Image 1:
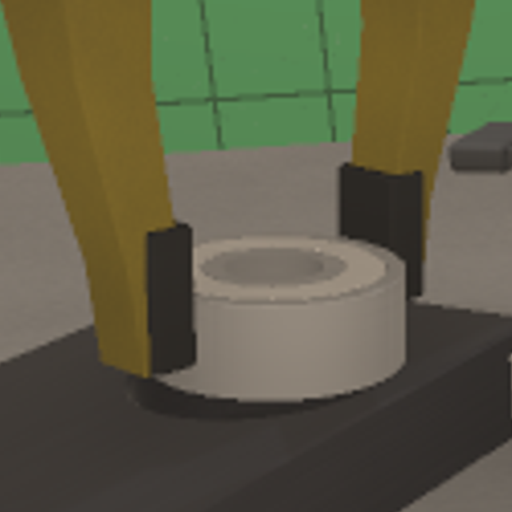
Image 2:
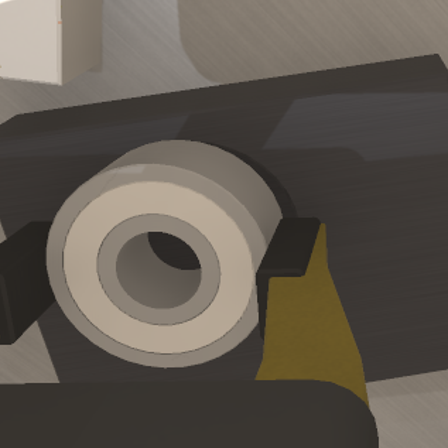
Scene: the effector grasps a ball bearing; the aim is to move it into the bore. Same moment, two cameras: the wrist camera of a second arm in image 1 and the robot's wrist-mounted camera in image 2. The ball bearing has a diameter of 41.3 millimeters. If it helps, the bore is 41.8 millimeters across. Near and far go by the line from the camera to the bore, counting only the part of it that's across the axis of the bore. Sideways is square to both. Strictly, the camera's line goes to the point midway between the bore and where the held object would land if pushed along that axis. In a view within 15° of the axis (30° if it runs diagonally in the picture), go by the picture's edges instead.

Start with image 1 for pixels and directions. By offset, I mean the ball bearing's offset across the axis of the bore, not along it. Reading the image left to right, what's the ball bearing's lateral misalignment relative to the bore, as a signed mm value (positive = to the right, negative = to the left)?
+2.4 mm

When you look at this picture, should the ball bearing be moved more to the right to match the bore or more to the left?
left

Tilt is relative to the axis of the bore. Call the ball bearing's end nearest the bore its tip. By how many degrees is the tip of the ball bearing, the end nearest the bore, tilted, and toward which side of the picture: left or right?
6° to the left
